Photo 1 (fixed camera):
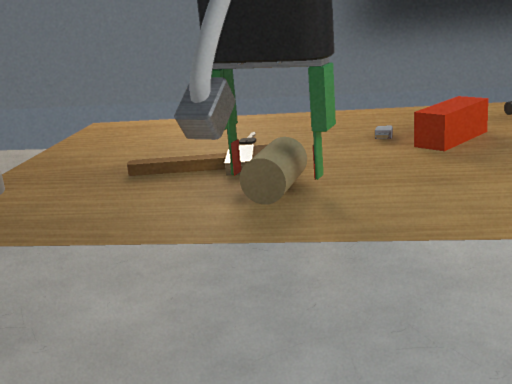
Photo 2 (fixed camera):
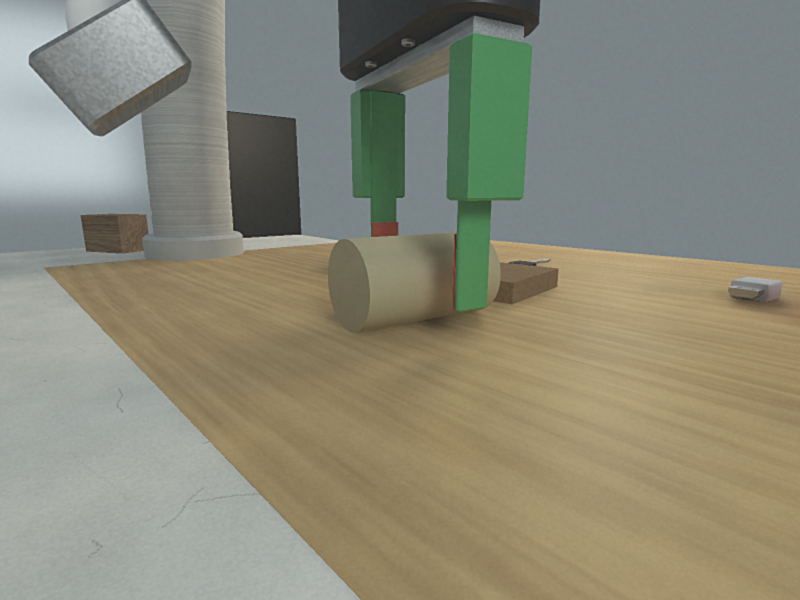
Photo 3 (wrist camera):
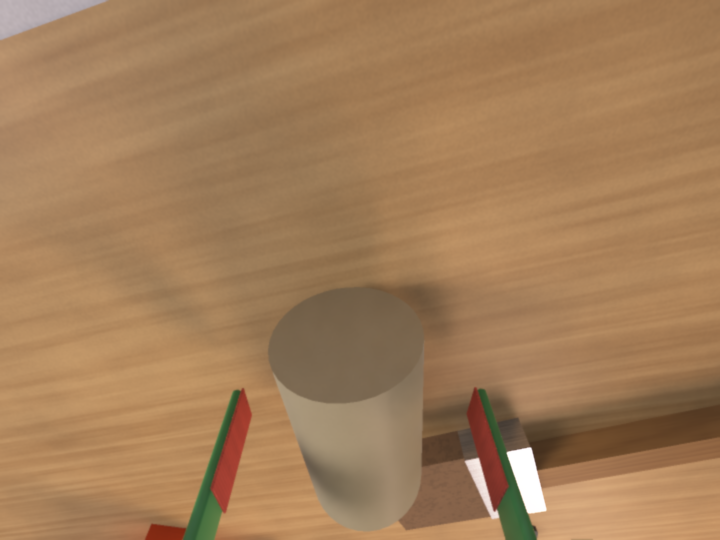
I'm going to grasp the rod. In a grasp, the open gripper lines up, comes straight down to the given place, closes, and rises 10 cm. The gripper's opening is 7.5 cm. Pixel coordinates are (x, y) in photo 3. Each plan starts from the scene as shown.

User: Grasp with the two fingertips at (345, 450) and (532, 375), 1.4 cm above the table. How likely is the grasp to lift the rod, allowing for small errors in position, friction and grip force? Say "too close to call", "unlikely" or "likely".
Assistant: unlikely

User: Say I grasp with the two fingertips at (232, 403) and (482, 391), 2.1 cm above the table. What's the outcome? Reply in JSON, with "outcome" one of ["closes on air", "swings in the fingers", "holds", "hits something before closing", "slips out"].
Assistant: {"outcome": "holds"}

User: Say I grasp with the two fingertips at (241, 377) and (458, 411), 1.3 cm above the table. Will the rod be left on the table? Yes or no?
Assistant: No

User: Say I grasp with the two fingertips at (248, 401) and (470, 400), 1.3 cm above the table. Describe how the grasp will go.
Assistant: It's held firmly, and lifts cleanly.

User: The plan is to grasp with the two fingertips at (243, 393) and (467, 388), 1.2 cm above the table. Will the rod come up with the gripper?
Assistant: Yes.

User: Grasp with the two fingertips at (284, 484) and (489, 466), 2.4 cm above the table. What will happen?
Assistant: It's held firmly, and lifts cleanly.
